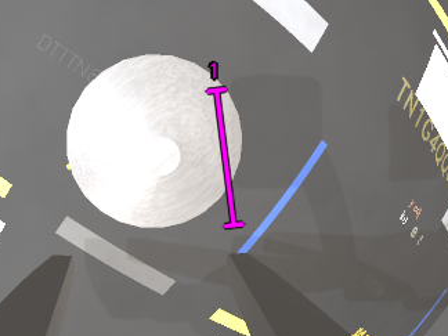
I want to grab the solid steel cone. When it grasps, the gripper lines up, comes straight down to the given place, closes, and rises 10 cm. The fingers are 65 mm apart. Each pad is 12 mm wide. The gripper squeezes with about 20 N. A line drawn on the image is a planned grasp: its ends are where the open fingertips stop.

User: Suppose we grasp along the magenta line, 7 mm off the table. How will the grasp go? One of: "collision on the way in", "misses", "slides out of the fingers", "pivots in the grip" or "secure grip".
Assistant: slides out of the fingers
